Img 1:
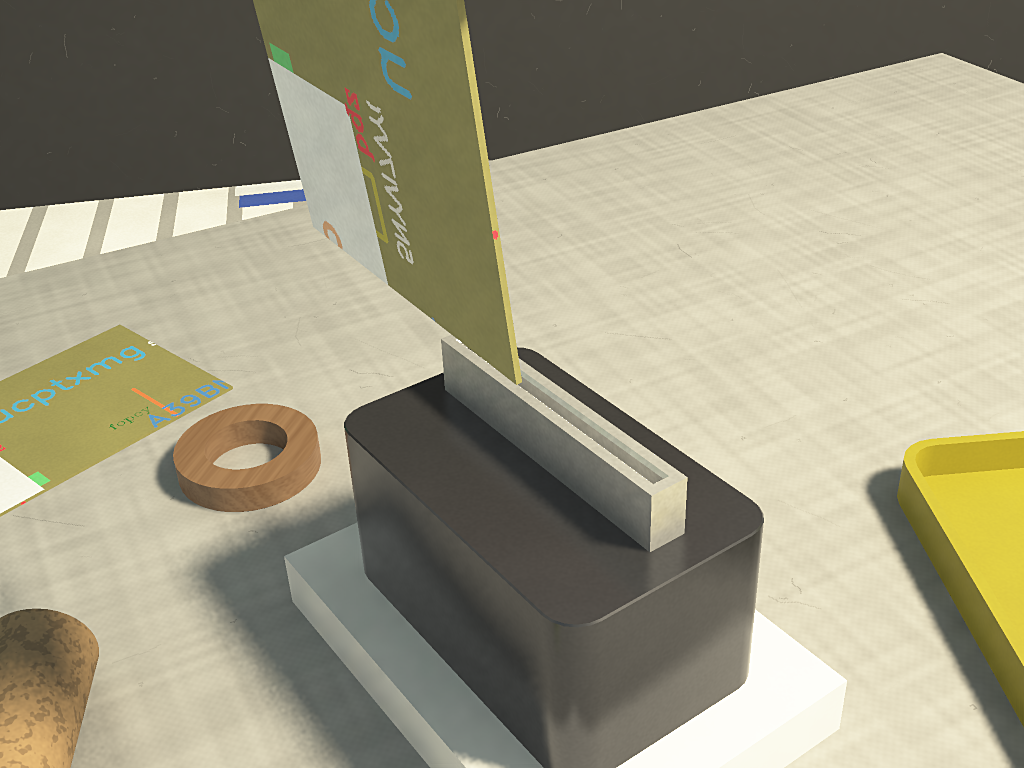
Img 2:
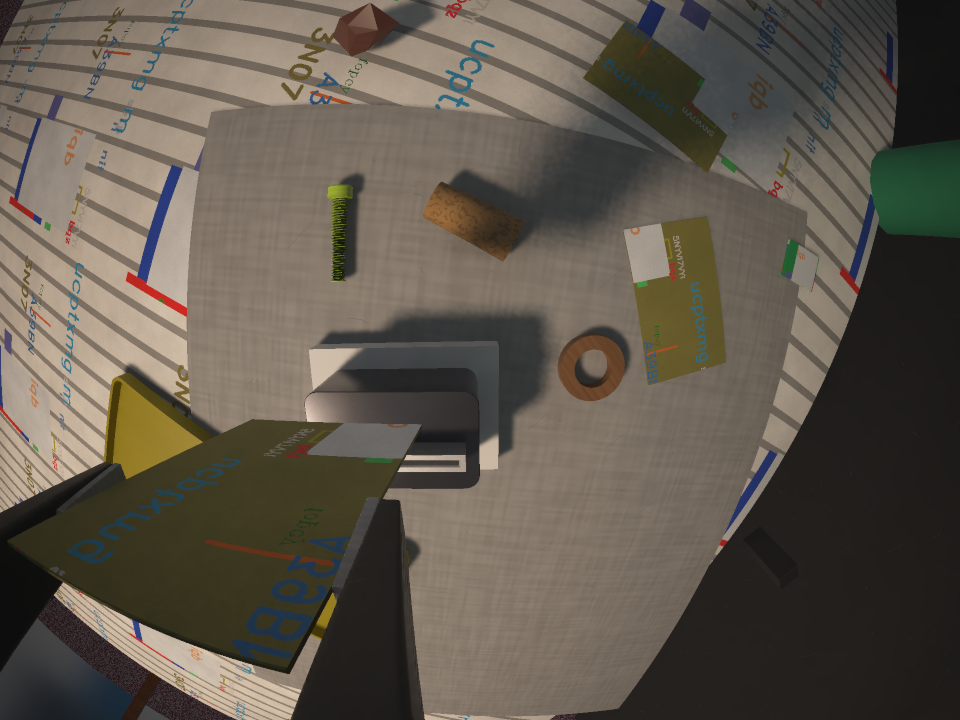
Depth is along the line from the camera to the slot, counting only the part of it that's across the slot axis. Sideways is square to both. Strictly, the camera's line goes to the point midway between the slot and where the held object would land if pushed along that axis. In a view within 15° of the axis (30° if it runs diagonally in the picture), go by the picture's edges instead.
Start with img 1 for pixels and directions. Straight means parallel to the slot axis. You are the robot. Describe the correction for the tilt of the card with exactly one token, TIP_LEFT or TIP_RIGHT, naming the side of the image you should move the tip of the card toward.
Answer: TIP_LEFT
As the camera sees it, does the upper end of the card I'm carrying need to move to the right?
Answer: Yes
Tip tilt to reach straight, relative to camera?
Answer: 5.7° toward the camera.
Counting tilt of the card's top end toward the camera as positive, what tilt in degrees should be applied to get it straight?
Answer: -5.7°
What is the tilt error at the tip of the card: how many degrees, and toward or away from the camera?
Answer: 5.7° away from the camera
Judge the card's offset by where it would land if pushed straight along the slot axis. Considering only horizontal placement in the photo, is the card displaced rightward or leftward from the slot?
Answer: It's displaced leftward.
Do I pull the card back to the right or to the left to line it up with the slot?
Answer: right
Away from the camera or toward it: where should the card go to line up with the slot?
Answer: Away from it
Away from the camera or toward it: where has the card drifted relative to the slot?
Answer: Toward it
